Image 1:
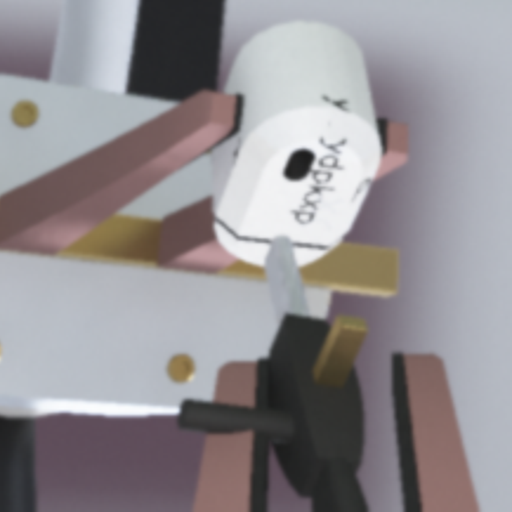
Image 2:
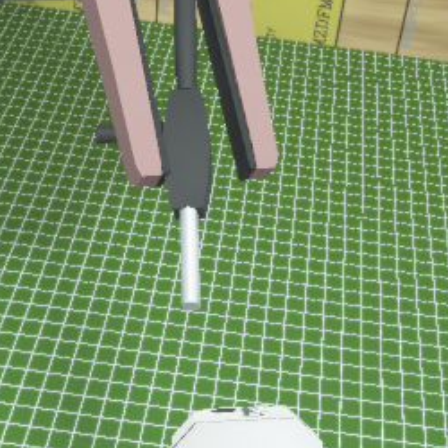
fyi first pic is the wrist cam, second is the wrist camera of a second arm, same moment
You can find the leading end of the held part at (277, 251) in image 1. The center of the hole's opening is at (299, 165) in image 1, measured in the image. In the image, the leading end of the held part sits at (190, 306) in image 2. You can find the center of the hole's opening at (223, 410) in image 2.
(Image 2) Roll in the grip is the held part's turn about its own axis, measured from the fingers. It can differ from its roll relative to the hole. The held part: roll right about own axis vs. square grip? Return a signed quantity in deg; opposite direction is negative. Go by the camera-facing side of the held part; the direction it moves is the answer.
-22
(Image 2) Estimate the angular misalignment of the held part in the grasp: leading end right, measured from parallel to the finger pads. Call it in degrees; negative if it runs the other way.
-9
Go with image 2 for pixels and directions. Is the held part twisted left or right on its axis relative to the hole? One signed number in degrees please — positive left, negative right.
5
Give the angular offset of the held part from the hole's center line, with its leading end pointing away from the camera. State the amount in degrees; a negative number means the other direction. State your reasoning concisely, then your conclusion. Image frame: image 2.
If it were straight, the held part would be seen about 91° from end-on
It's seen about 104° from end-on
Its tail end leans 104 - 91 = 13° farther from the camera, so its leading end points closer to the camera
So: -13
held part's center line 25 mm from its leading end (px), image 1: (325, 455)
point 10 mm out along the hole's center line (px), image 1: (308, 240)
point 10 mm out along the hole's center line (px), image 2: (220, 321)
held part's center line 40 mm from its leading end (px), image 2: (185, 11)
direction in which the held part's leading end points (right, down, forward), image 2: [0.04, 0.91, -0.41]
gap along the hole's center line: 11.8 mm
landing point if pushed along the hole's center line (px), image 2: (193, 411)
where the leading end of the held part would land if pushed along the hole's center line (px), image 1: (268, 160)
